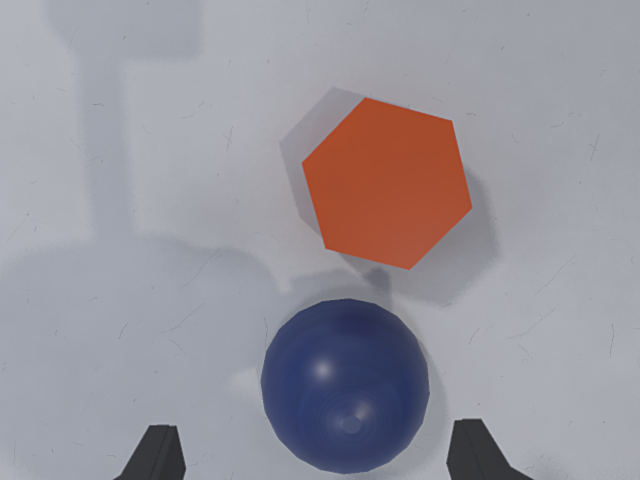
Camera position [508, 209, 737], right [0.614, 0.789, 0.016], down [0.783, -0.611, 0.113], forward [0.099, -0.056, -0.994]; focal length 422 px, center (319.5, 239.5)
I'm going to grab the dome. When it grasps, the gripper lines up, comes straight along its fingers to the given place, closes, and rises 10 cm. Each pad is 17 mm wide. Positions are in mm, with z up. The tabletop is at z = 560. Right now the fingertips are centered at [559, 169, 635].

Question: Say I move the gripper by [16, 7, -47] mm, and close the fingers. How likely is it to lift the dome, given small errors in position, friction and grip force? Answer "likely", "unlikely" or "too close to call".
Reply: unlikely

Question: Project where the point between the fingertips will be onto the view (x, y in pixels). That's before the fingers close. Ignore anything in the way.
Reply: [356, 388]

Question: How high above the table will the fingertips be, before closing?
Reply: 27 mm
